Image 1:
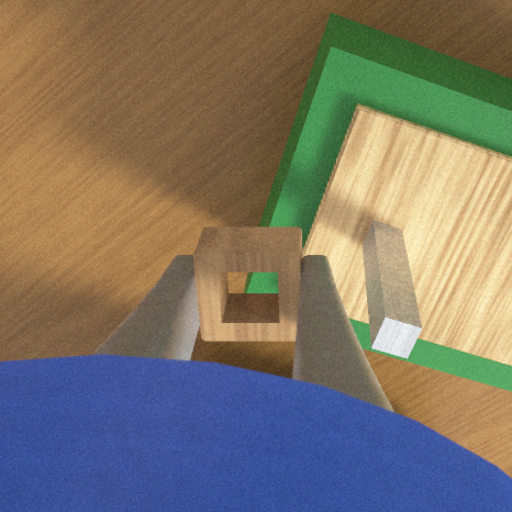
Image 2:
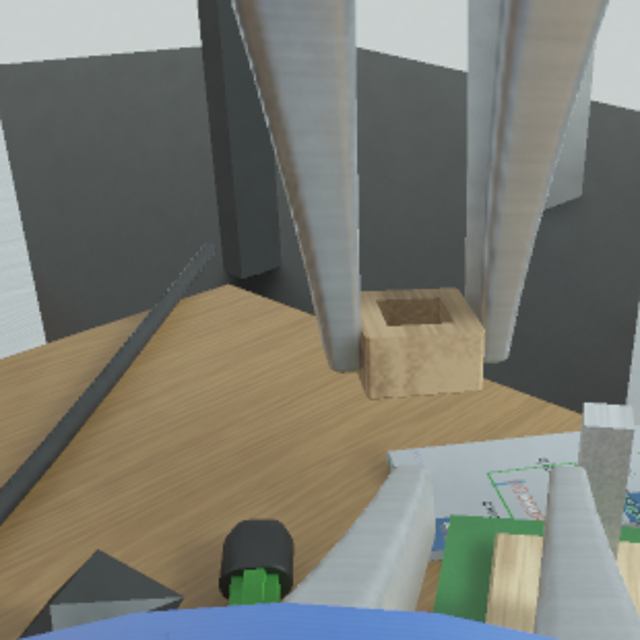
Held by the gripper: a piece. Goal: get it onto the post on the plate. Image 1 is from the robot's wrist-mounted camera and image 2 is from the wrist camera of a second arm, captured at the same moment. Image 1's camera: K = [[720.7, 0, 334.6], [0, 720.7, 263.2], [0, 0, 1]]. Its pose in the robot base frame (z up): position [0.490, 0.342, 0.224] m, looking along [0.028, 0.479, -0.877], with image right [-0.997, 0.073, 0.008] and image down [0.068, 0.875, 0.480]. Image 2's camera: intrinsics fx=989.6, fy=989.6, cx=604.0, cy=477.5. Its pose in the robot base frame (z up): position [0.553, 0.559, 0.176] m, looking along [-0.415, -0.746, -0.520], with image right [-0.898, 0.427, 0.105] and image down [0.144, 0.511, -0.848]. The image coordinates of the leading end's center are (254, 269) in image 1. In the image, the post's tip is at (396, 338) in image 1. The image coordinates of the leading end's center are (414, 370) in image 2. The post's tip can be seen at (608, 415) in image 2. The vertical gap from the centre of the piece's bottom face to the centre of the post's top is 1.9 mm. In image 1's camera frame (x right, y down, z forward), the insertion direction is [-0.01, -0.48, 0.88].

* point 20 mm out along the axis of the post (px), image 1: (405, 399)
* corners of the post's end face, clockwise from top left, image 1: (385, 317), (422, 328), (407, 358), (371, 348)
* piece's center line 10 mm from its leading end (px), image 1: (249, 296)
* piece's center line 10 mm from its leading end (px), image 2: (414, 315)
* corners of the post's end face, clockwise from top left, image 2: (583, 402), (631, 406), (634, 429), (584, 425)
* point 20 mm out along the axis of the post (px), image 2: (622, 303)
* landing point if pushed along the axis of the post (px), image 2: (414, 380)
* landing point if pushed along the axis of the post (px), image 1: (255, 265)
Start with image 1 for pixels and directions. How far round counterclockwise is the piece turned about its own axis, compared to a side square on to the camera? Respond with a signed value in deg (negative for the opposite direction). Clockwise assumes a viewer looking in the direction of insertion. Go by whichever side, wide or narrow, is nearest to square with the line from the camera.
12
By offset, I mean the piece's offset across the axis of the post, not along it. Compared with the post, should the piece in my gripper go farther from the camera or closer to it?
It should go farther from the camera.
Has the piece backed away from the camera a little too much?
No
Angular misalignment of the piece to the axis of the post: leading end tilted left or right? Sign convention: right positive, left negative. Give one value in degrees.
0
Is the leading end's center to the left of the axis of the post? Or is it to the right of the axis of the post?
left
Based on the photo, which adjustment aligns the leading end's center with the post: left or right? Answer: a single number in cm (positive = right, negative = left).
2.91
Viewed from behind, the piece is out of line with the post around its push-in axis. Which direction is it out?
Counterclockwise
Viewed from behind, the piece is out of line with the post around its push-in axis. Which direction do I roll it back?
Clockwise
